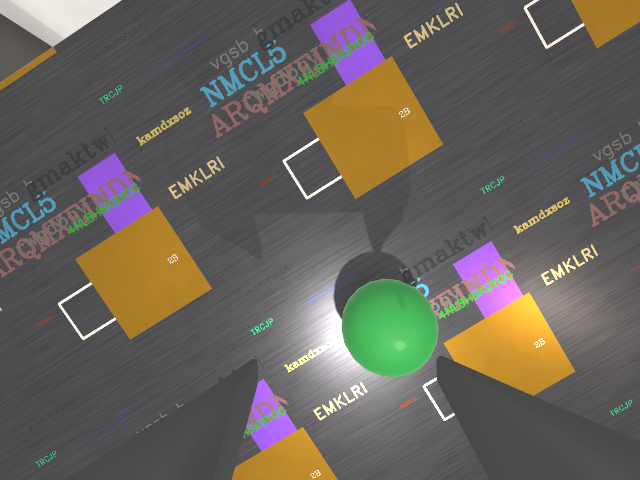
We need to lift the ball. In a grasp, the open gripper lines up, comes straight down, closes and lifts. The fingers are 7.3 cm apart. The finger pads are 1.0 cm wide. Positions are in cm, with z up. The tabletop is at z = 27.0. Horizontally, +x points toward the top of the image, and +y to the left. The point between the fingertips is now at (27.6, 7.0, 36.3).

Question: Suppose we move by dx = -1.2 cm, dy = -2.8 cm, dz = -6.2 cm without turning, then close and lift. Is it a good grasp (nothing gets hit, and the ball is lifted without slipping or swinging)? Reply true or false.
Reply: true

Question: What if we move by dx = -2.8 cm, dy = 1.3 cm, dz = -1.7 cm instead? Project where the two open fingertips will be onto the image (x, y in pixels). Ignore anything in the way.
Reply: (237, 410) and (393, 408)

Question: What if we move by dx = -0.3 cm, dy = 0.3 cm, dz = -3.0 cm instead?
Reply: (263, 347) and (407, 345)

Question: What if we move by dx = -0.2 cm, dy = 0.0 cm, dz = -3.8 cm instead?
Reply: (272, 339) and (409, 337)

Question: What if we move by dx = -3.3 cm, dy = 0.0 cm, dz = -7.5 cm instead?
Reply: (281, 363) and (392, 361)
